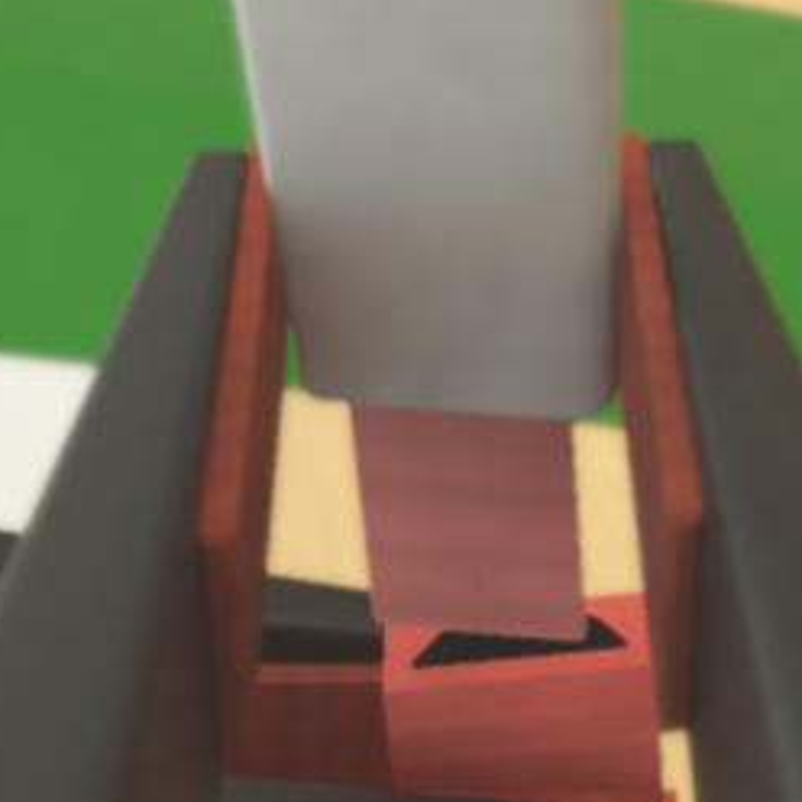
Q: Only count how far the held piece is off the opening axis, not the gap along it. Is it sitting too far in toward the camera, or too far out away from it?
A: Too far in toward the camera
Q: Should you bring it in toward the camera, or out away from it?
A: Out away from it
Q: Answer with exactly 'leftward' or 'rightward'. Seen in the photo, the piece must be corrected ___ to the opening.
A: rightward
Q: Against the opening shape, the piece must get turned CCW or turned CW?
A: CCW
